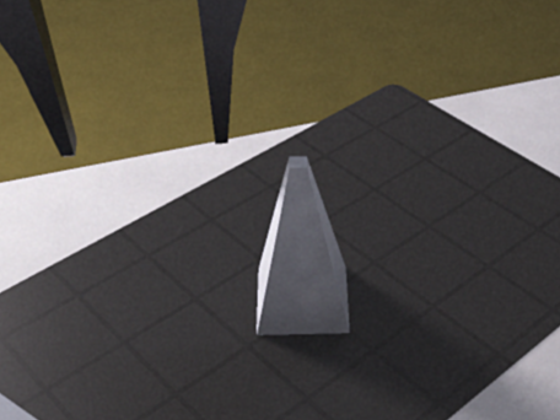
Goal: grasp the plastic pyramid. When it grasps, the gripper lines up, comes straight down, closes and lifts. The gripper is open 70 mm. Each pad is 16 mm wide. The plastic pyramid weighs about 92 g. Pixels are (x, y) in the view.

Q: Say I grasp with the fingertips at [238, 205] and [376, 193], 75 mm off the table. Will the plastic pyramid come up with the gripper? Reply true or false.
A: true
